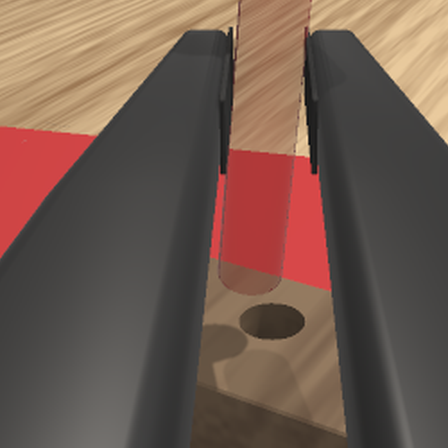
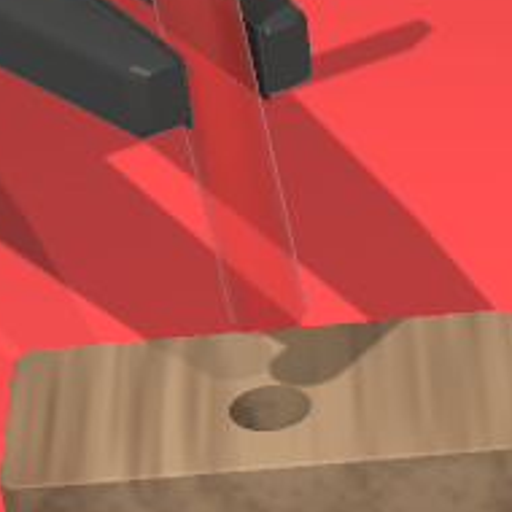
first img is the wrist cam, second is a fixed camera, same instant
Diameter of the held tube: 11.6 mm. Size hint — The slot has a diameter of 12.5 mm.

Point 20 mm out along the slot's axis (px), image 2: [257, 293]
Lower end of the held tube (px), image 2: [270, 317]
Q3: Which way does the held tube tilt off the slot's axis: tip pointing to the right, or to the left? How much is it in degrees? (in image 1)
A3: 5° left
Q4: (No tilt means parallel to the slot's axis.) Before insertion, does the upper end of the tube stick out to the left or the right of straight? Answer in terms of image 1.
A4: right
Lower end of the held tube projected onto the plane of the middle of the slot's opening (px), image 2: [277, 384]
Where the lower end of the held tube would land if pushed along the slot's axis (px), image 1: [249, 335]
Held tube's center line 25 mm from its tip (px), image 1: [260, 154]
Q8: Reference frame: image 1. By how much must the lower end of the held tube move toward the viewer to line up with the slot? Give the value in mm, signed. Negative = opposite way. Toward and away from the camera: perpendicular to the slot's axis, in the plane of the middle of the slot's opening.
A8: -5
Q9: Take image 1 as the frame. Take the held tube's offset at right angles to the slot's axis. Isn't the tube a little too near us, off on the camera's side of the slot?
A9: Yes
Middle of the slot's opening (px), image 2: [270, 408]
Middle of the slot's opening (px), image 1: [271, 321]
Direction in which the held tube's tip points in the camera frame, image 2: [0.21, 0.79, 0.58]
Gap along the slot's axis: 12 mm
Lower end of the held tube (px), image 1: [249, 278]
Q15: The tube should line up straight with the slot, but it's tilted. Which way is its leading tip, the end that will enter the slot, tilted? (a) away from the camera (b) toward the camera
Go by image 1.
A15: a
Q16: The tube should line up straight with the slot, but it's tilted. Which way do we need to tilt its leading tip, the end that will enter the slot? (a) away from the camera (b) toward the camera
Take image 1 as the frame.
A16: b
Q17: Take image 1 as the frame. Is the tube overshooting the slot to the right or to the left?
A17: left
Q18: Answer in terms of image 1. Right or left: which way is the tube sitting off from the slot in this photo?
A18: left
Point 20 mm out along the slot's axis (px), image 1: [272, 225]
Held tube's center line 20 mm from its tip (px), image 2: [242, 200]
